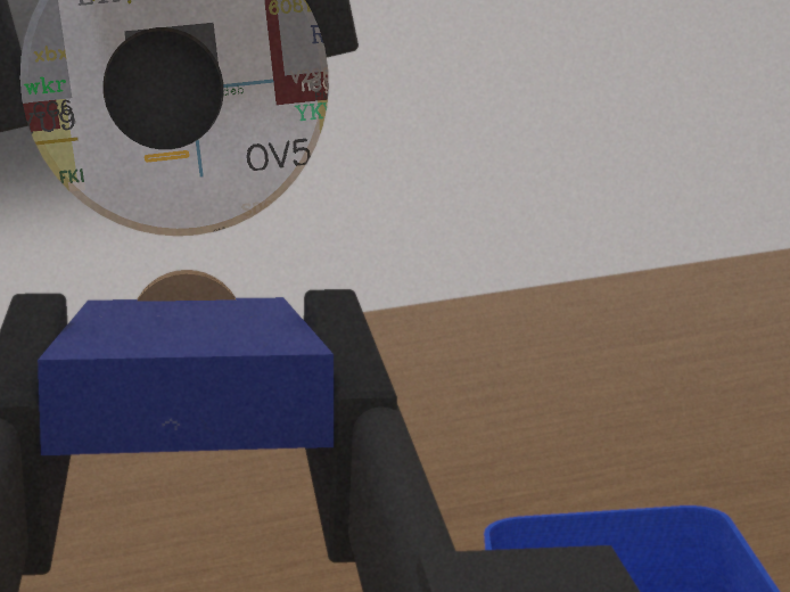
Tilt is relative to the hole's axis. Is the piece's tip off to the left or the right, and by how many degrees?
The right, 1.6°

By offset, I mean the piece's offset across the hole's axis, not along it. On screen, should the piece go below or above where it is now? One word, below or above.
above

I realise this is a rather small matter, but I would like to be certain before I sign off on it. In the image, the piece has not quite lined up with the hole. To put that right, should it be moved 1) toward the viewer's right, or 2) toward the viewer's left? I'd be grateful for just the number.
2

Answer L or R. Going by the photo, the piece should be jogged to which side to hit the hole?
L

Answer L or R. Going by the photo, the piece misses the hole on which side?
R

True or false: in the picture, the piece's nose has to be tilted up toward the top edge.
True

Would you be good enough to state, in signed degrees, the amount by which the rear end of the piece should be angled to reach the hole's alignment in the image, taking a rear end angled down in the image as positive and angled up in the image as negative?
+2.3°
